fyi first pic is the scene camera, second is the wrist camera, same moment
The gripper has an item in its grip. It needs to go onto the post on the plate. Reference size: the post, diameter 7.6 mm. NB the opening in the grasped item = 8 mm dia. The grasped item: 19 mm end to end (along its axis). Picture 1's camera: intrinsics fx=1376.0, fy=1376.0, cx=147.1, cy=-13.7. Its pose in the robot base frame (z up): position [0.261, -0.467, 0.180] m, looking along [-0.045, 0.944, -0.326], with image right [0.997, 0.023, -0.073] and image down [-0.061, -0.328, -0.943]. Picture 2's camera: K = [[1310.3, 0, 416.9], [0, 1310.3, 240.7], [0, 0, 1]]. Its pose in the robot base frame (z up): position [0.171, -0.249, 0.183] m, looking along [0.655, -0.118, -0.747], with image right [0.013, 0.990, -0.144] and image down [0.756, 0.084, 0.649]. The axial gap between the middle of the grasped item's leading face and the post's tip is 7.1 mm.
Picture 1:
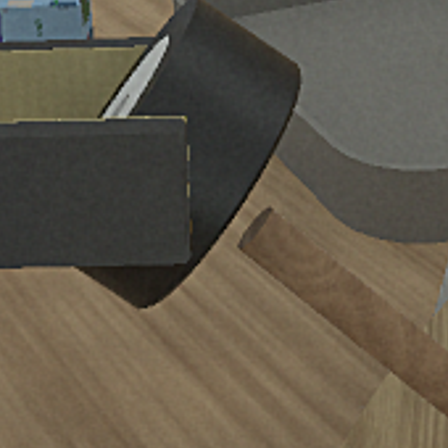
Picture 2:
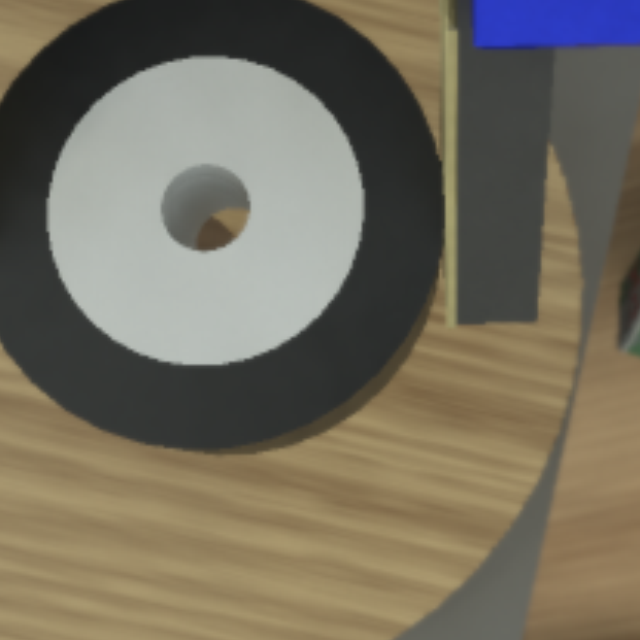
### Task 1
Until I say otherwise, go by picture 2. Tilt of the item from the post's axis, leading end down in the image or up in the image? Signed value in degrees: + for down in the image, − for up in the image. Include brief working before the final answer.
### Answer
Leading end at [234, 245]
10 mm back along its center line: [220, 226]
If it were straight, that would be at [224, 235]
The difference has a component of 8.1 px up in the image
At about 10.32 px/mm, that's 8.1 / 10.32 = 0.8 mm
Its rear end leans asin(0.8 / 10) = 5° that way, so its leading end points down in the image
So: 5
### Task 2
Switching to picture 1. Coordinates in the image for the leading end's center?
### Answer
[219, 186]
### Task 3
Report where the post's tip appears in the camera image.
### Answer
[254, 227]
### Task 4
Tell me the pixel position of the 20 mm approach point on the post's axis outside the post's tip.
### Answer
[147, 141]
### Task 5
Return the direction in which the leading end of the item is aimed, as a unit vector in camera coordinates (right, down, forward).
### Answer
[0.82, 0.56, 0.07]
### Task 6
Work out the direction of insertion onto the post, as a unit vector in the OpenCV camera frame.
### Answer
[0.77, 0.63, 0.04]
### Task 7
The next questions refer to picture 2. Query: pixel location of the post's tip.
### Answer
[199, 249]
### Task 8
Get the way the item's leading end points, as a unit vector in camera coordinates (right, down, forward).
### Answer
[0.00, 0.19, 0.98]
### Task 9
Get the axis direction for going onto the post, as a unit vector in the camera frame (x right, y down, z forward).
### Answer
[-0.04, 0.11, 0.99]
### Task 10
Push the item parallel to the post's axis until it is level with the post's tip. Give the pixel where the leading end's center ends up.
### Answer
[240, 252]
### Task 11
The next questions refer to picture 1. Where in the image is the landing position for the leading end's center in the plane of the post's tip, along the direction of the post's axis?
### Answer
[256, 216]
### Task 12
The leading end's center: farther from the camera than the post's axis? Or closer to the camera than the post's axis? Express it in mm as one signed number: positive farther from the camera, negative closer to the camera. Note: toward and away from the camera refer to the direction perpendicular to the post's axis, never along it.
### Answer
4.3
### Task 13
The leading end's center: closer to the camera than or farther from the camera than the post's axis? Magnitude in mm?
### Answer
farther, 4.3 mm
